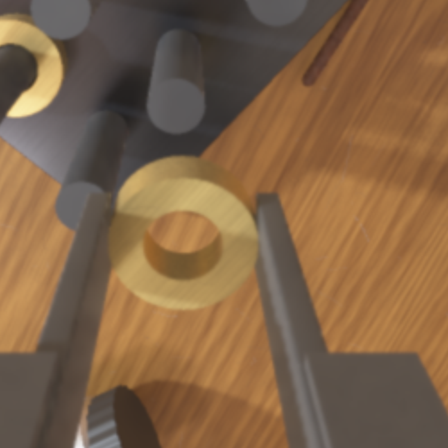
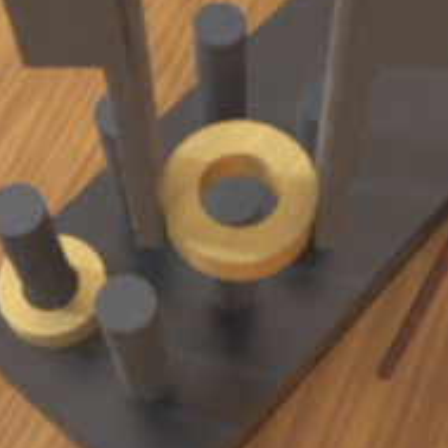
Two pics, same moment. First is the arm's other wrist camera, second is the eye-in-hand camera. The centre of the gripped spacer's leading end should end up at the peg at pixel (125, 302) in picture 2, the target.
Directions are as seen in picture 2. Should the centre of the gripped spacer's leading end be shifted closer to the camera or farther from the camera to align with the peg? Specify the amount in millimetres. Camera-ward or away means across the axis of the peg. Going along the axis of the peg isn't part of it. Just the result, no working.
Closer, 6 mm
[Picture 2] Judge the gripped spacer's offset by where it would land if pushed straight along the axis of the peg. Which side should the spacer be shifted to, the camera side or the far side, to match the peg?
The camera side, 6 mm.
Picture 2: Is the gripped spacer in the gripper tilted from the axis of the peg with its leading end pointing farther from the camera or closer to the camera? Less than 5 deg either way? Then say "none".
none
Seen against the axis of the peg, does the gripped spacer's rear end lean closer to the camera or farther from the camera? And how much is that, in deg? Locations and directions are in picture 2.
Closer, 3 deg
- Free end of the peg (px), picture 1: (82, 207)
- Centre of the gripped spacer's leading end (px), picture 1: (183, 220)
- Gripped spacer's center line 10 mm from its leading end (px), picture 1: (183, 244)
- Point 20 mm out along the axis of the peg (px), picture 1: (70, 244)
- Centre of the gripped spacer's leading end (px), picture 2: (239, 211)
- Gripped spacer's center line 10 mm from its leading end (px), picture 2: (239, 191)
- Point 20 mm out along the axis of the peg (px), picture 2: (115, 268)
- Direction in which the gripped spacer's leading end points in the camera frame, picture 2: [0.01, 0.37, 0.93]
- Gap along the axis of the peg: 27 mm
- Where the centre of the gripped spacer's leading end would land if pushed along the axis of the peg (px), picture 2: (239, 262)
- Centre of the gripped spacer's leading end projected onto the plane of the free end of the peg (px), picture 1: (184, 171)
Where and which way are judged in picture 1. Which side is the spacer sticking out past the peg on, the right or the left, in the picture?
right
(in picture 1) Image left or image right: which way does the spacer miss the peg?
Image right
